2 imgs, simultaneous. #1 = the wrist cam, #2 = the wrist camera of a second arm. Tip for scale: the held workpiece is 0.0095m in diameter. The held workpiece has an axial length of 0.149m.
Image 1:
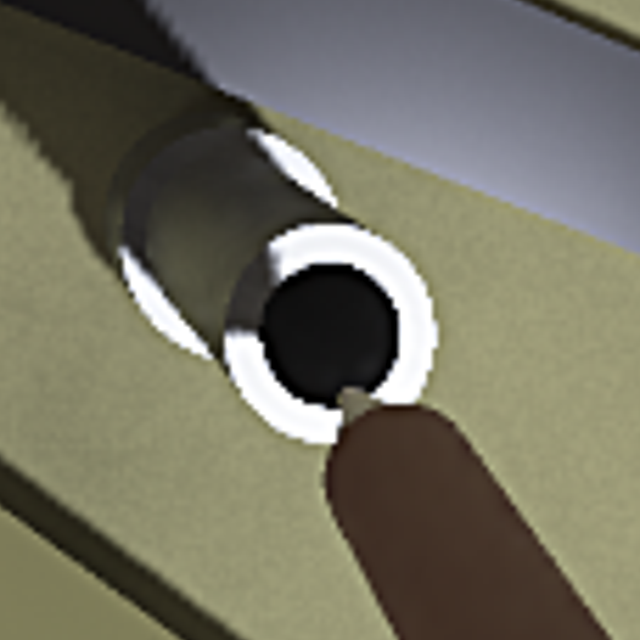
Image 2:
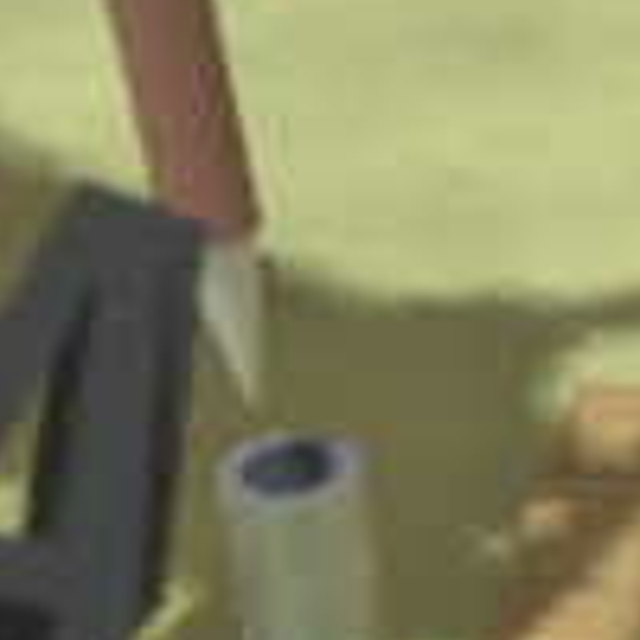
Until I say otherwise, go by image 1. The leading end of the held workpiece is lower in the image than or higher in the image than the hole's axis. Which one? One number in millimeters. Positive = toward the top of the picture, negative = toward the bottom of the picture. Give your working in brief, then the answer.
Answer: Leading end at [348, 394], hole at [331, 335]
Gap along the axis ≈ 7.7 mm
Pushed straight in, it lands at [326, 371]
Its miss has a component of 35.8 px toward the bottom of the picture
Scale that way ≈ 14.55 px/mm
Offset = 35.8 / 14.55 = 2.5 mm
=> -2.5
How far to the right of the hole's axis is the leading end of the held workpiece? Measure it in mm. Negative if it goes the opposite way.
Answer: -0.5
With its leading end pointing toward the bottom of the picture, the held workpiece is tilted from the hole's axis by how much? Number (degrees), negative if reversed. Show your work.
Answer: Leading end at [348, 394]
30 mm back along its center line: [434, 534]
If it were straight, that would be at [453, 499]
The difference has a component of 33.8 px toward the bottom of the picture
At about 17.17 px/mm, that's 33.8 / 17.17 = 2.0 mm
Its rear end leans asin(2.0 / 30) = 4° that way, so its leading end points toward the top of the picture
=> -4
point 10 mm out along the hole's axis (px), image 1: [360, 362]
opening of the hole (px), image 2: [290, 468]
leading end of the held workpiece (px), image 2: [255, 404]
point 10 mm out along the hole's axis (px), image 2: [277, 384]
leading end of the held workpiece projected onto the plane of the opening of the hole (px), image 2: [265, 469]
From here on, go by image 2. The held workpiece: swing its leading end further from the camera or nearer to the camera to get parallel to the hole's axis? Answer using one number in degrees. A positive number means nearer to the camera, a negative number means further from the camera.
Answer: -2
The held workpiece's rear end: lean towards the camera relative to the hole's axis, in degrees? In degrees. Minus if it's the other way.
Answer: -2
